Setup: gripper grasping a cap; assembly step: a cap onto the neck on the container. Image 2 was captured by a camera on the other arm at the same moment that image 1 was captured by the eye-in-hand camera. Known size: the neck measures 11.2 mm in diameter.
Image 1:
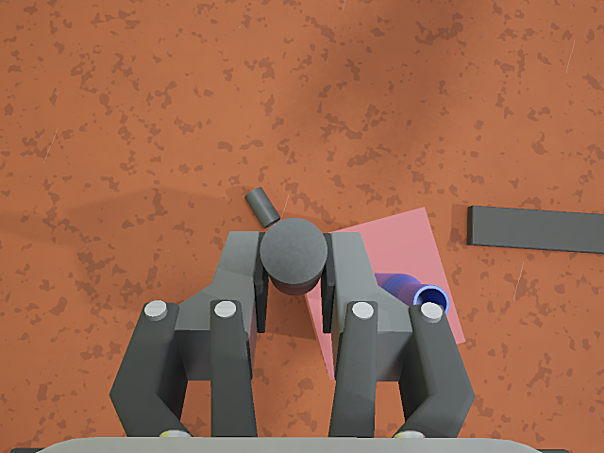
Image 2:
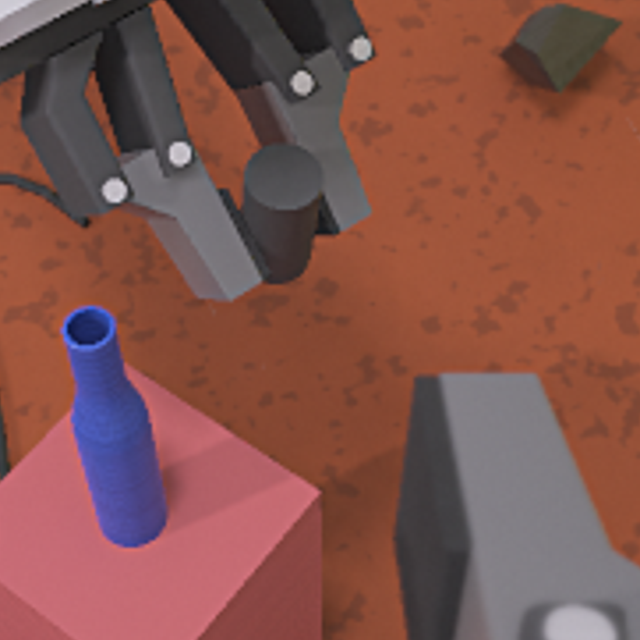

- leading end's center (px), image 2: (273, 253)
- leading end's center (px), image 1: (295, 269)
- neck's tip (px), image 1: (431, 303)
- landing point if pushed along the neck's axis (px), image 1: (295, 269)
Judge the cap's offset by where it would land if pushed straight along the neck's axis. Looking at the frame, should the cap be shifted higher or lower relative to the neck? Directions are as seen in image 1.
Lower
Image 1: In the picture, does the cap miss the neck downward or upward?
It misses upward in the picture.
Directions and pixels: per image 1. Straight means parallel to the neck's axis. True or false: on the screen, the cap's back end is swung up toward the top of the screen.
True
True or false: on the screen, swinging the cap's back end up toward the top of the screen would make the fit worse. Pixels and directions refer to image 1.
True
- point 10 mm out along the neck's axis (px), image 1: (442, 306)
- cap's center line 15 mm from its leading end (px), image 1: (294, 260)
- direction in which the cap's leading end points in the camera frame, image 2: [-0.03, 0.47, 0.88]
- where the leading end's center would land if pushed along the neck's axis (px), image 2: (274, 259)
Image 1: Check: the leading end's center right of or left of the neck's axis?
left
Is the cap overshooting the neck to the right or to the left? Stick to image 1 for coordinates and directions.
left
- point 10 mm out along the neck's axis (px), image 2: (82, 298)
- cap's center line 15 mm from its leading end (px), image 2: (279, 214)
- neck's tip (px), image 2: (88, 327)
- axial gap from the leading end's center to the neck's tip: 2.3 mm
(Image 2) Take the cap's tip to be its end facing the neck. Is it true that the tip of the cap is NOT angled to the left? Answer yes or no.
no
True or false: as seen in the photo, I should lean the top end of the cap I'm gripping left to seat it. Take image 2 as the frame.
True
